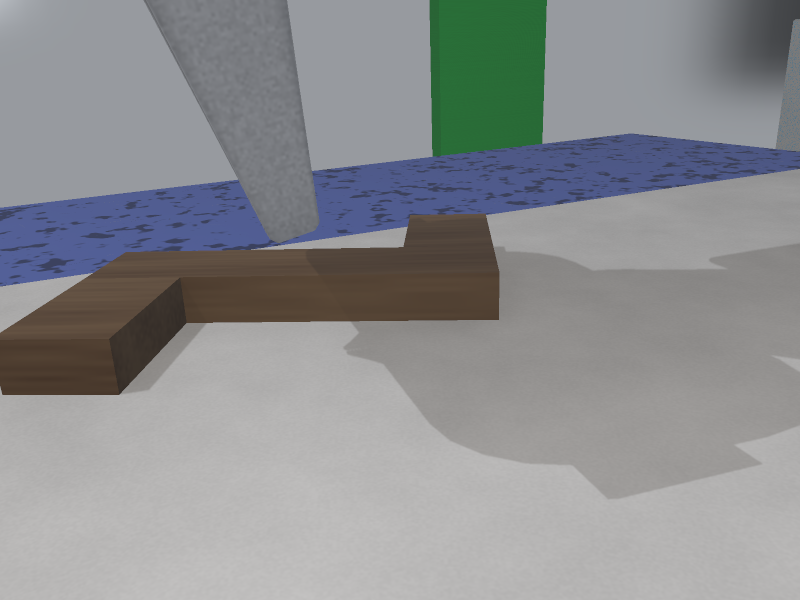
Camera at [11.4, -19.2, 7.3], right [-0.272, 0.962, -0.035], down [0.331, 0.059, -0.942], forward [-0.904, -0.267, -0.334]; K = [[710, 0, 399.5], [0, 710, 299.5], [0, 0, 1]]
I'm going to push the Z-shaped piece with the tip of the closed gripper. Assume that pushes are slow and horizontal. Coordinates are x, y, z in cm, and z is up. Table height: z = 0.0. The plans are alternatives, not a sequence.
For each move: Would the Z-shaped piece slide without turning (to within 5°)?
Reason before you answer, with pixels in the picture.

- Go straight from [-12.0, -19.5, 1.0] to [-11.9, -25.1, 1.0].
Center of mass: [299, 283]
Path: [590, 245] to [424, 239]
Looking along the push, its line passes 4.6 cm right of the center of mass.
Pushing on the right turns it counterclockwise.
Answer: No.

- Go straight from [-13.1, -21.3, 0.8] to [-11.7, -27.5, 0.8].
Center of mass: [299, 283]
Path: [537, 239] to [359, 242]
Looking along the push, its line passes 4.3 cm right of the center of mass.
Pushing on the right turns it counterclockwise.
Answer: No.

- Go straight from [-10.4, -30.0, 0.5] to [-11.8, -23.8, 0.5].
Center of mass: [299, 283]
Path: [280, 258] to [461, 255]
Looking along the push, its line passes 3.5 cm left of the center of mass.
Pushing on the left turns it clockwise.
Answer: No.

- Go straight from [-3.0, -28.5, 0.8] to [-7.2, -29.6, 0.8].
Center of mass: [299, 283]
Path: [206, 332] to [247, 278]
Looking along the push, its line passes 1.7 cm left of the center of mass.
Pushing on the left turns it clockwise.
Answer: No.

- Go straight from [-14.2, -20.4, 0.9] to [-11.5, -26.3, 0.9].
Center of mass: [299, 283]
Path: [567, 230] to [388, 244]
Looking along the push, its line passes 3.1 cm right of the center of mass.
Pushing on the right turns it counterclockwise.
Answer: No.
